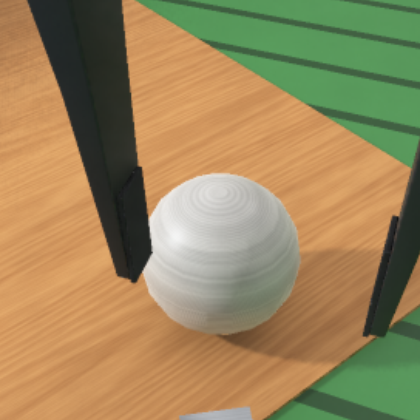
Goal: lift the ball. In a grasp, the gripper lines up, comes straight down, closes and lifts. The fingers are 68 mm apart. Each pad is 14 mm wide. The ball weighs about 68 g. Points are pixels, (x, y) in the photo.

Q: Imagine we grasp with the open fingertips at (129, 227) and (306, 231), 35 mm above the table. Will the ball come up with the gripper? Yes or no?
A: Yes
